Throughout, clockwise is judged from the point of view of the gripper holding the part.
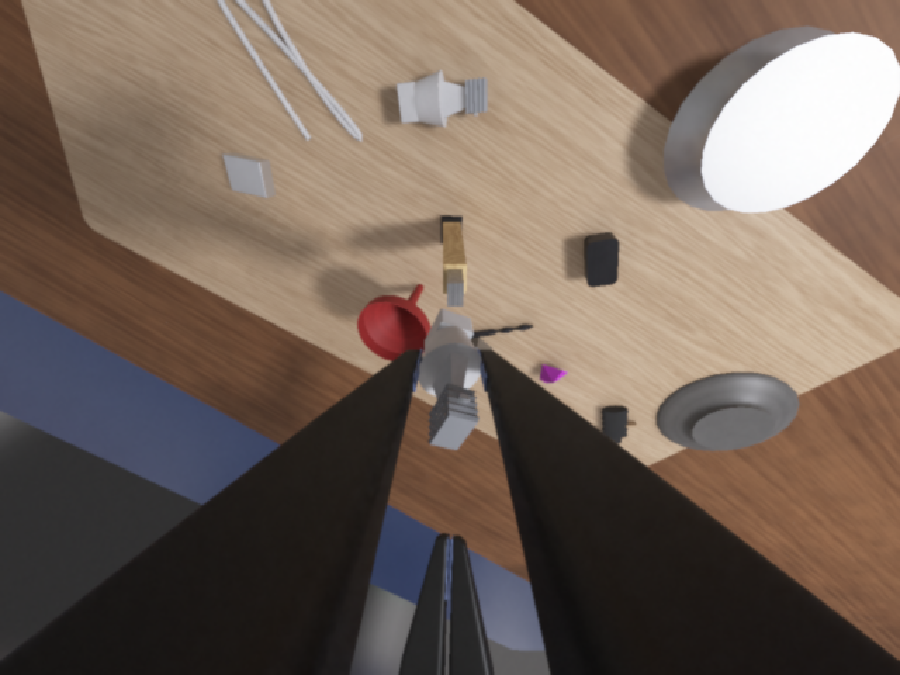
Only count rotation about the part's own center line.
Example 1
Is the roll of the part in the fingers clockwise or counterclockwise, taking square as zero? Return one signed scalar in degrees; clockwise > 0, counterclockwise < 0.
24

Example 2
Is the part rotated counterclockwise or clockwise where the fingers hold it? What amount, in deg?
Clockwise, 24°

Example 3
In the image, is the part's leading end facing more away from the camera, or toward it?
Away
